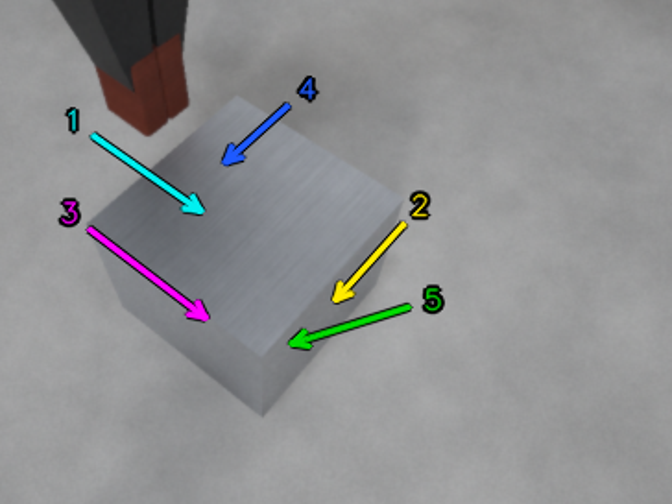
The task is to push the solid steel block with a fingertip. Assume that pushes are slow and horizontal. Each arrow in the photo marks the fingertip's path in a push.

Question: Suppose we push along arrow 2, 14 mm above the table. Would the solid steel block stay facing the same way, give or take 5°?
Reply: No.
